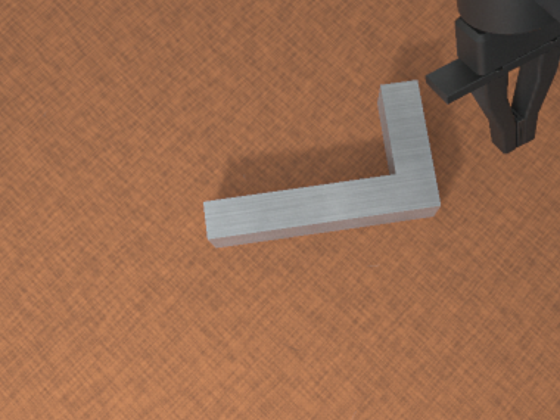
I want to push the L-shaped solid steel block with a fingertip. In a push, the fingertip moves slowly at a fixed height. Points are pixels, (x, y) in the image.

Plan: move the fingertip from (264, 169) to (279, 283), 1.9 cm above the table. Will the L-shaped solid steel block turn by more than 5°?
Yes.
